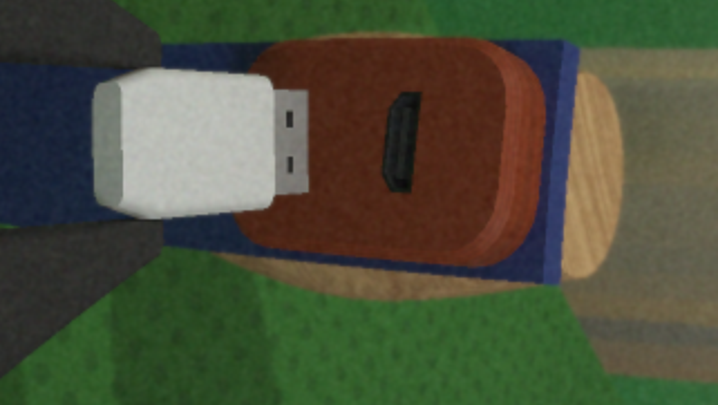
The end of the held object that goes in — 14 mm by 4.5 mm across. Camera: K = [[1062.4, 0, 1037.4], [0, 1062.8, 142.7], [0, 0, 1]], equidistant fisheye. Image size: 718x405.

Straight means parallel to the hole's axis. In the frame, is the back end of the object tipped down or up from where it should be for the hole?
down
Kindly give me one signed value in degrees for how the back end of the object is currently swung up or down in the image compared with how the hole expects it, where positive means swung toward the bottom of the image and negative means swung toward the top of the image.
+10°
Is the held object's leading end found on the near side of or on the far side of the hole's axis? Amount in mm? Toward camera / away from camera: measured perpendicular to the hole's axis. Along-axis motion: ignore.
Far side, 3.5 mm
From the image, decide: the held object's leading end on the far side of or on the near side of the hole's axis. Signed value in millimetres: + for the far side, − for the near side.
3.5
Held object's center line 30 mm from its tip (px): (147, 143)
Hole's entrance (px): (400, 141)
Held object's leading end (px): (297, 141)
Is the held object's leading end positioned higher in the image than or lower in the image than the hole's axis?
Lower
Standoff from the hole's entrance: 21.1 mm
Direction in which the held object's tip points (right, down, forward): [0.02, -0.01, 1.00]
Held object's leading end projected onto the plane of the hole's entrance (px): (377, 163)
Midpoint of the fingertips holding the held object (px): (150, 143)
